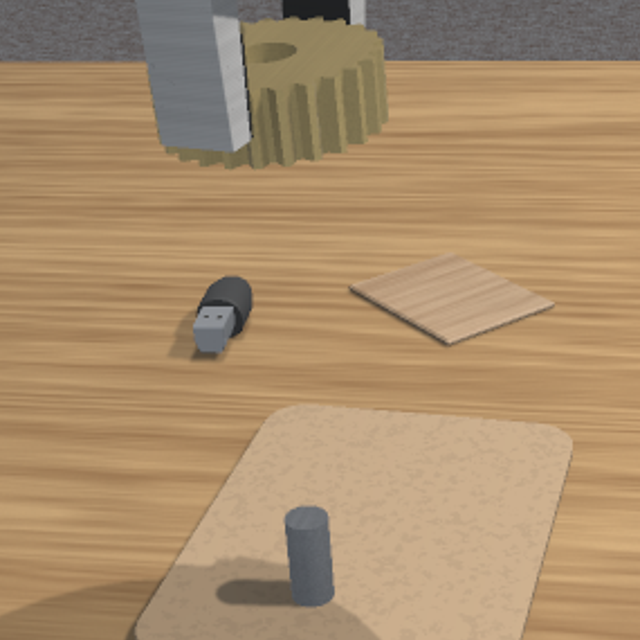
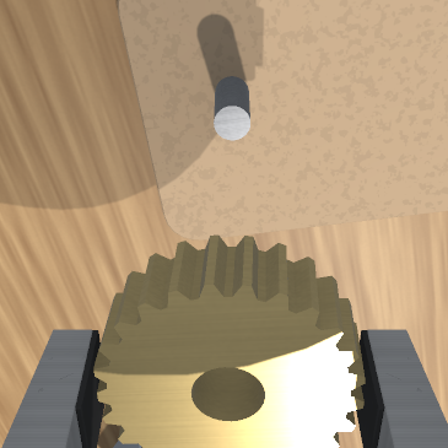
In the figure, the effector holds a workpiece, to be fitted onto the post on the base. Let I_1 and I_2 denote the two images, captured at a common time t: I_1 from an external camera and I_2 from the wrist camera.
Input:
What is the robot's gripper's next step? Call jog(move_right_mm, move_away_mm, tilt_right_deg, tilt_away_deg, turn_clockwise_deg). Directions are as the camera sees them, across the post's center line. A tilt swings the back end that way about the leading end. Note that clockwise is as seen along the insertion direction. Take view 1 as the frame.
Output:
jog(-0.5, 0.6, 2, 2, 0)
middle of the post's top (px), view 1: (306, 517)
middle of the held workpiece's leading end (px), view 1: (274, 125)
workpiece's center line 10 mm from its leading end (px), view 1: (265, 60)
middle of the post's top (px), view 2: (232, 123)
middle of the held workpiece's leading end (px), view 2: (231, 341)
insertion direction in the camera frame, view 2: [0.00, -0.60, 0.80]
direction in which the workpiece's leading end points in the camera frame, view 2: [0.04, -0.59, 0.81]
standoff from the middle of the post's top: 72.9 mm
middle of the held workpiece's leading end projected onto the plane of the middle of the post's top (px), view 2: (231, 126)
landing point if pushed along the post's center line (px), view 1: (309, 519)
